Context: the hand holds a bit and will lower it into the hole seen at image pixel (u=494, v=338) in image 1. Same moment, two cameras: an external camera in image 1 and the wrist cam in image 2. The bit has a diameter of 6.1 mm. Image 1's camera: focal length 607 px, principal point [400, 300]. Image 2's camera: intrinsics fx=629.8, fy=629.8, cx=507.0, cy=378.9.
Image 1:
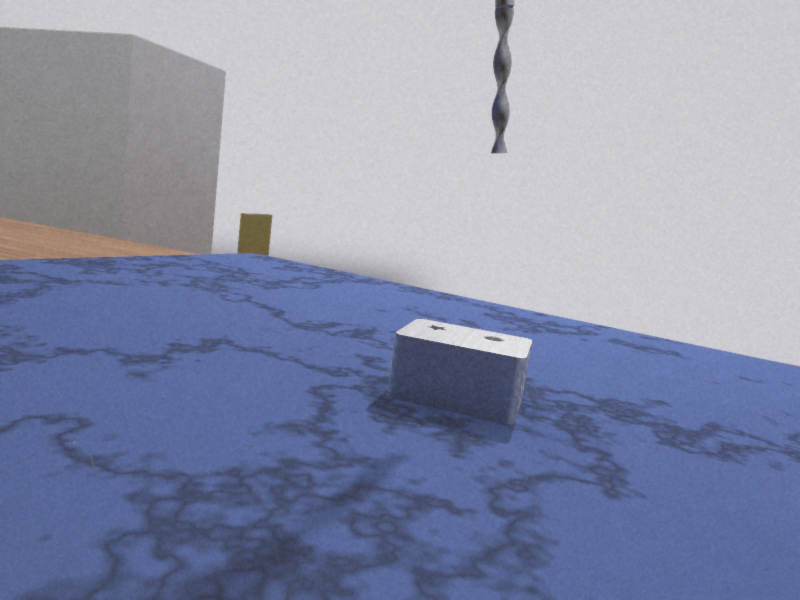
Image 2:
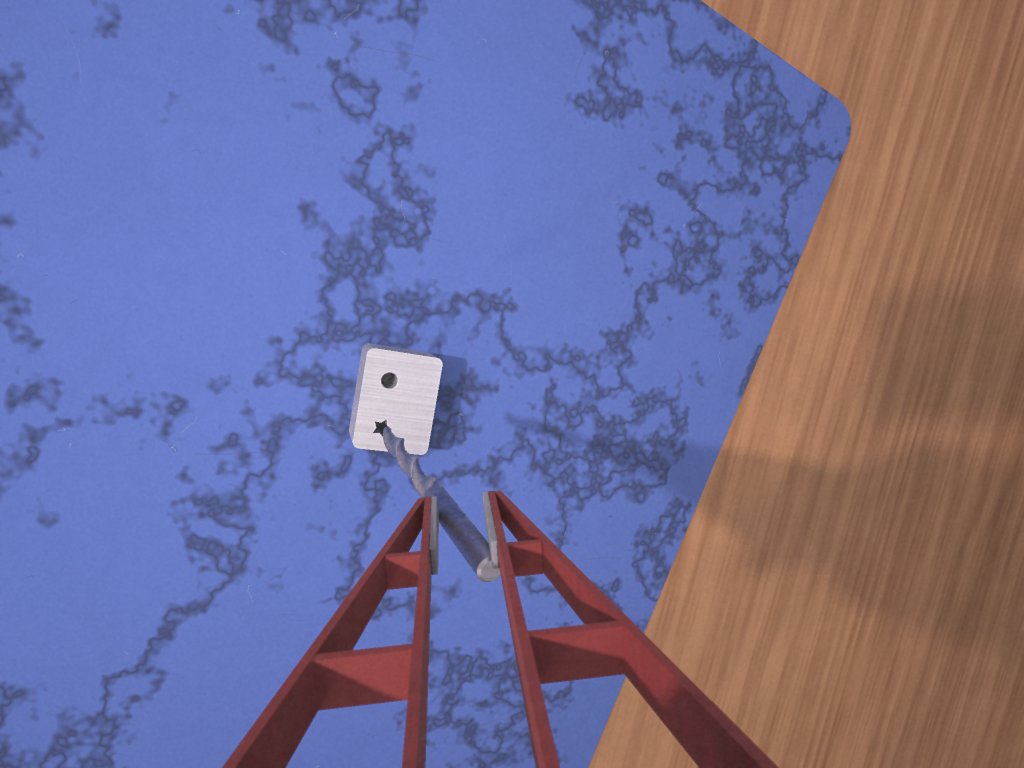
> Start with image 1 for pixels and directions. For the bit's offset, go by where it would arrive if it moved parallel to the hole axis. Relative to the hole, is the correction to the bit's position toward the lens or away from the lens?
Toward the lens

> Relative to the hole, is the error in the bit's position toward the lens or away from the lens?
Away from the lens

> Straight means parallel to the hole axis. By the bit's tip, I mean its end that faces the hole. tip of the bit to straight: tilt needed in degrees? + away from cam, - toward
-7.9°

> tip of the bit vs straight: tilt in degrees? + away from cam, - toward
+7.9°

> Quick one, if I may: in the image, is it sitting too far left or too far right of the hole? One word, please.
left

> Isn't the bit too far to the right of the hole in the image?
No

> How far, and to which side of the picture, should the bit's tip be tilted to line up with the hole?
6.7° to the left

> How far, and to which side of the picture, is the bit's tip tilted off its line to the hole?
6.7° to the right

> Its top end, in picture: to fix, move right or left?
right
